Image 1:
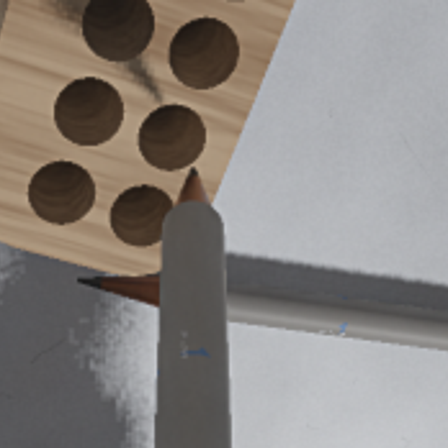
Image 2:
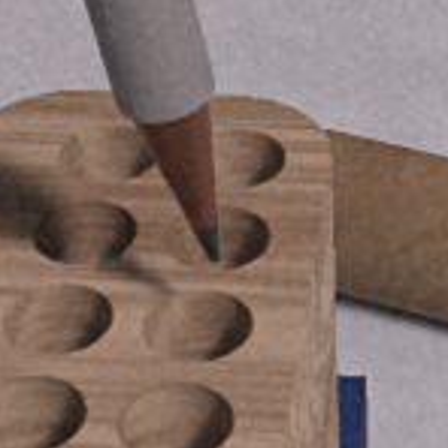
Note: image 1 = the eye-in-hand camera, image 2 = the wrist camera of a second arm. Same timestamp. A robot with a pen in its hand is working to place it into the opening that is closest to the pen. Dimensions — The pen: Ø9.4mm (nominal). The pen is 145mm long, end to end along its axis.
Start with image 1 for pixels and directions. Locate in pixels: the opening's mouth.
[172, 138]
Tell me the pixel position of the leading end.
[193, 169]
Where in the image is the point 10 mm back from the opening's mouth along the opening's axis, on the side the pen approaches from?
[181, 164]
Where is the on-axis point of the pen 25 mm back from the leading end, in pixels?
[193, 242]
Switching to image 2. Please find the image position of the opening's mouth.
[197, 325]
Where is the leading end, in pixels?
[214, 260]
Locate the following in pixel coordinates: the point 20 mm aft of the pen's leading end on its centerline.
[168, 101]
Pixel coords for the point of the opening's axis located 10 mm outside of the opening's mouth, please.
[191, 249]
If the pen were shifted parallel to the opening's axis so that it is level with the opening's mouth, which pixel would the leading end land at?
[220, 329]
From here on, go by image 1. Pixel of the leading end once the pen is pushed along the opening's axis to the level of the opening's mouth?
[184, 145]
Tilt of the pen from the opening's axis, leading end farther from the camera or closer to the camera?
Farther
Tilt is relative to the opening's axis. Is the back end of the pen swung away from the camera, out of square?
No
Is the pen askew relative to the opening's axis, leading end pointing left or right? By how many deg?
8.6 deg right
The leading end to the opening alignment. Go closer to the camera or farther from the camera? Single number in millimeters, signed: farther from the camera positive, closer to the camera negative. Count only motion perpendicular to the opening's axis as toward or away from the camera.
-2.0
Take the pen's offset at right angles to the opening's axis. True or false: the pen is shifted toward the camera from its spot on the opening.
False
